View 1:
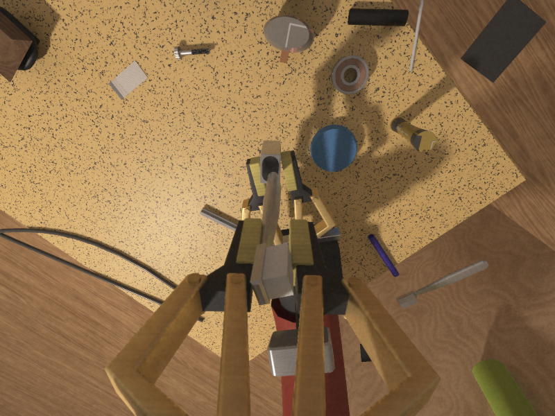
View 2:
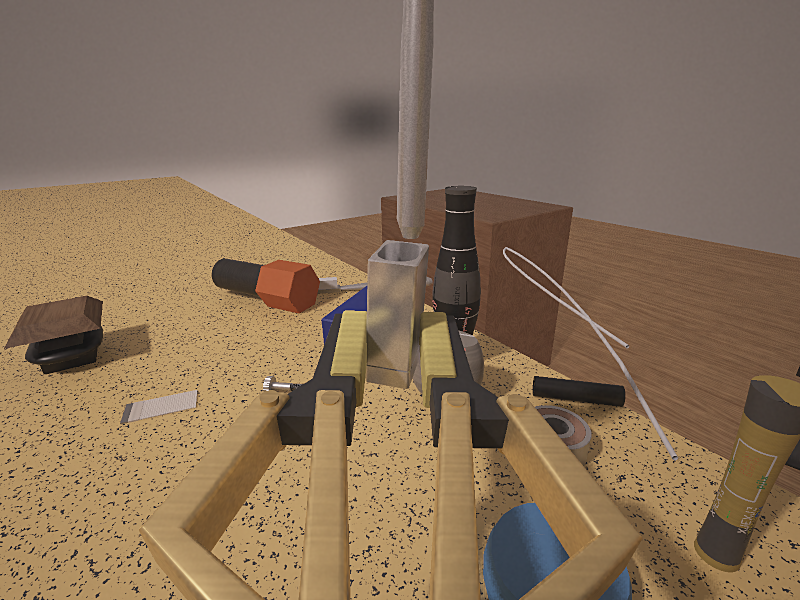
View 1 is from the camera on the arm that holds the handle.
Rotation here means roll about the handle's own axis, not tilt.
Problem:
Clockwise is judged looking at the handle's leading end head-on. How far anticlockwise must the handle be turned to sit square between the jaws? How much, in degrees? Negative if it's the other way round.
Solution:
17

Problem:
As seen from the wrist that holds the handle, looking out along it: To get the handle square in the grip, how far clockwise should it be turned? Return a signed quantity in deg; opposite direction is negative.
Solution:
17

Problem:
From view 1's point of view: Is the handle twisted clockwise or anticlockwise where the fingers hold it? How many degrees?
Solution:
Anticlockwise, 17°

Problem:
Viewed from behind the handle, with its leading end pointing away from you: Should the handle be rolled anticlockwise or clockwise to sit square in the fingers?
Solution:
Clockwise
